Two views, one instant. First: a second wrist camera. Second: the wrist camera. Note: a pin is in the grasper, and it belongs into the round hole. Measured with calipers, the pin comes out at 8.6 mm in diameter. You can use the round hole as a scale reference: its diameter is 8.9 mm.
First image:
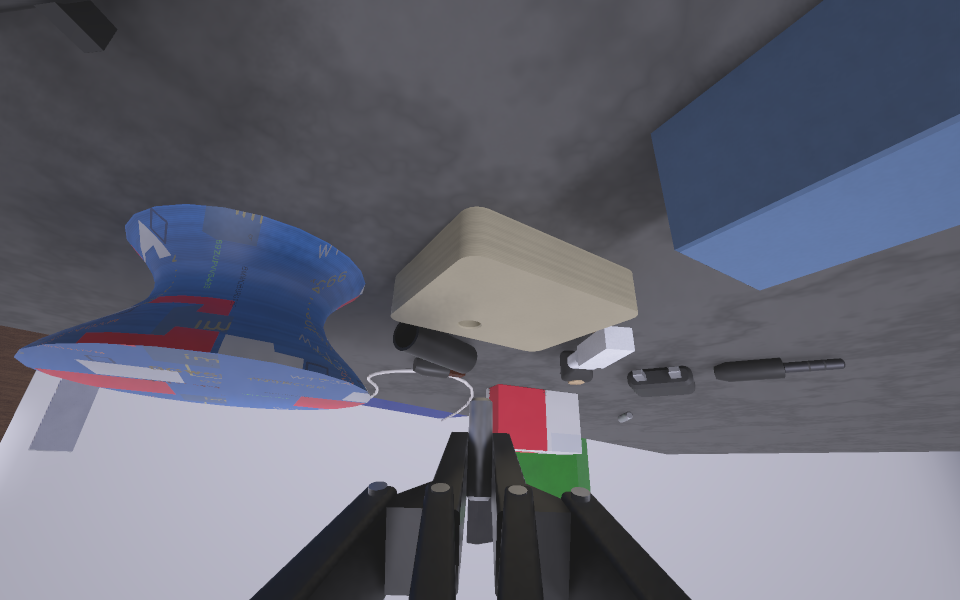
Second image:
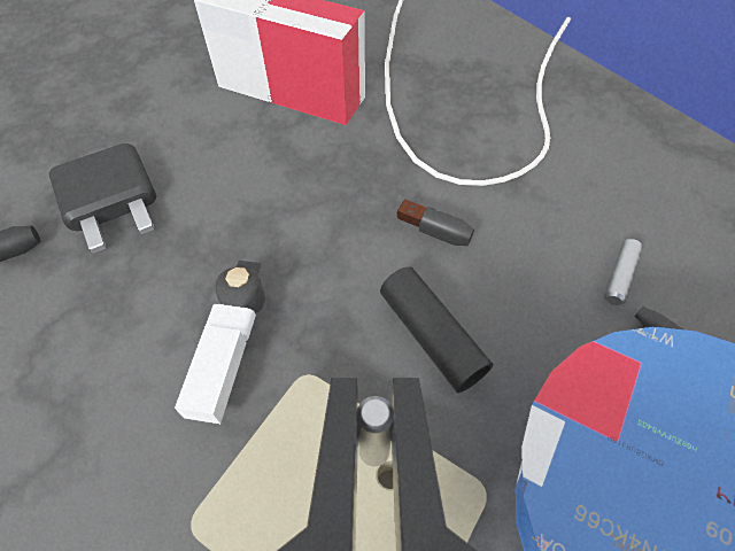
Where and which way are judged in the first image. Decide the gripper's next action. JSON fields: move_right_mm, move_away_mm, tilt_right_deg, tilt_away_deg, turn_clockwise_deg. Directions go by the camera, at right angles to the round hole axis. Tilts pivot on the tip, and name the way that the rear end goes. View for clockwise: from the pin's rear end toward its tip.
{"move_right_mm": -5.5, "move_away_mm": 0.4, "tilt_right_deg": 0, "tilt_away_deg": 0, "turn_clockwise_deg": 0}
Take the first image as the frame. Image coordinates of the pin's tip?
[481, 398]
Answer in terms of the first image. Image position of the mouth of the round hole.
[469, 324]
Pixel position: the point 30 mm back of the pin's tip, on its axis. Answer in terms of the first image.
[479, 487]
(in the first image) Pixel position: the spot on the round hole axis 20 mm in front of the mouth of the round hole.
[467, 373]
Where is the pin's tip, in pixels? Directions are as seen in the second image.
[374, 451]
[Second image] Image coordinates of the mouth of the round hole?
[390, 474]
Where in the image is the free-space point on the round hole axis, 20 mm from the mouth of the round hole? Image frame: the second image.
[392, 459]
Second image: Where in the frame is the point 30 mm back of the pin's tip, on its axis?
[375, 417]
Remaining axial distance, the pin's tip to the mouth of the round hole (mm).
29 mm
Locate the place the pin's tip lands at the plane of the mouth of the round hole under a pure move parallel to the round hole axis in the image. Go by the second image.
[373, 475]
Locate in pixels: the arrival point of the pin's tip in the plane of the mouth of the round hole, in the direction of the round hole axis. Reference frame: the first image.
[483, 324]
